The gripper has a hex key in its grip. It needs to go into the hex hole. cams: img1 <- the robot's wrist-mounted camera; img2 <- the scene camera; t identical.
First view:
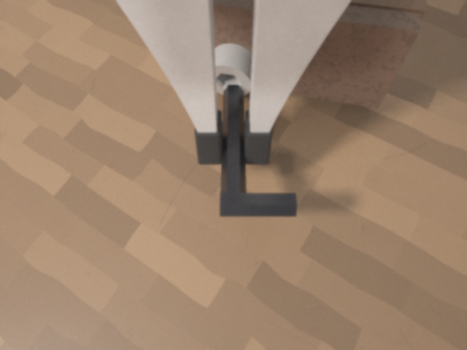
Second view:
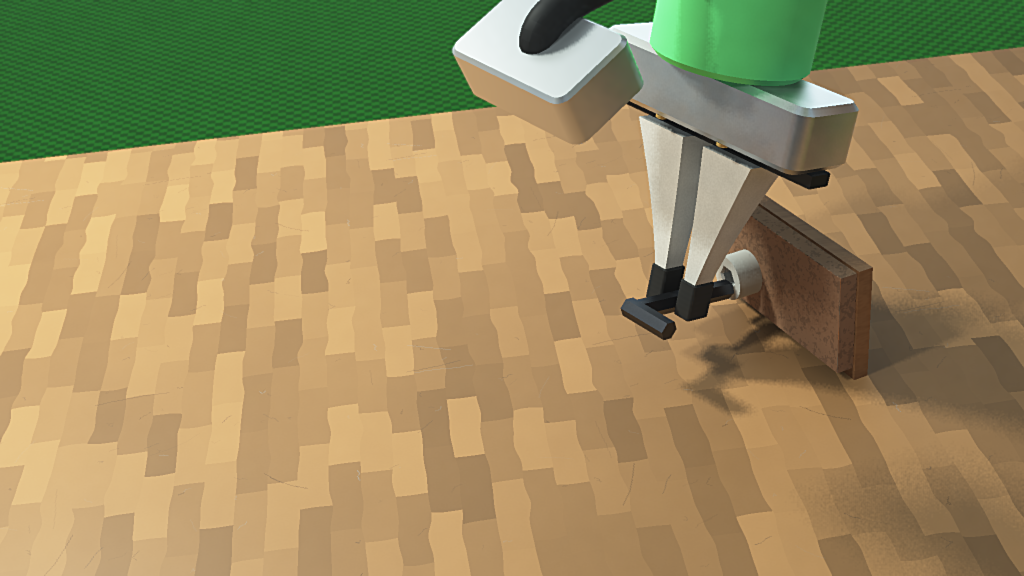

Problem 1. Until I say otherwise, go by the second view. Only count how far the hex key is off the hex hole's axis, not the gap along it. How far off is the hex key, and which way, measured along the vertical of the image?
4 mm toward the bottom
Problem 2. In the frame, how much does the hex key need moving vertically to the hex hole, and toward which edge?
4 mm, toward the top edge
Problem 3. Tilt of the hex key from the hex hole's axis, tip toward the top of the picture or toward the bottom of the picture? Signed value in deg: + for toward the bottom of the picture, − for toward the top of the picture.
3
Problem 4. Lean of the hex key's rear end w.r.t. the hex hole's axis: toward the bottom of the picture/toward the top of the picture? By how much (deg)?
up, 3 deg
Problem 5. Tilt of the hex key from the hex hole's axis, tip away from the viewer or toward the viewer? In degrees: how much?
away, 20 deg
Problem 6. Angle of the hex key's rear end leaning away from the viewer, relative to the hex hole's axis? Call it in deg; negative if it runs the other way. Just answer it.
-20
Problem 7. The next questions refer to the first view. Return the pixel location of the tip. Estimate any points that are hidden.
[233, 91]
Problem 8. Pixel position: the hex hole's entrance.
[228, 82]
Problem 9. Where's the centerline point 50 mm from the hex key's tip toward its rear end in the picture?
[233, 186]
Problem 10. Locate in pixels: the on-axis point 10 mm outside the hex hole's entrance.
[222, 101]
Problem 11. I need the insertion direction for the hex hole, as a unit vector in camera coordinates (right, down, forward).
[0.24, -0.89, 0.38]
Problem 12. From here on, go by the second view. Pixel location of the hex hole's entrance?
[727, 278]
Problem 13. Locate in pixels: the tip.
[727, 288]
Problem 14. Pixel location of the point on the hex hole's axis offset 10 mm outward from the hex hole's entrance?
[707, 284]
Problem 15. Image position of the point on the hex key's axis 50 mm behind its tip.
[647, 307]
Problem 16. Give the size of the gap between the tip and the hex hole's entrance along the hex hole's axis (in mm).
1 mm
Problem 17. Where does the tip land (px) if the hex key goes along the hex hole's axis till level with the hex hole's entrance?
[730, 287]
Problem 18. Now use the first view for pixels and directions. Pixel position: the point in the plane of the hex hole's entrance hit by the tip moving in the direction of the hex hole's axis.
[234, 88]
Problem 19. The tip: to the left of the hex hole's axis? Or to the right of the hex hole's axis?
right
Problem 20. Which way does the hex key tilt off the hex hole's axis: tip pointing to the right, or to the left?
left
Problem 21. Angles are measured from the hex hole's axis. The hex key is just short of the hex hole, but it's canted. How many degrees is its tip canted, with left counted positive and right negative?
+10°
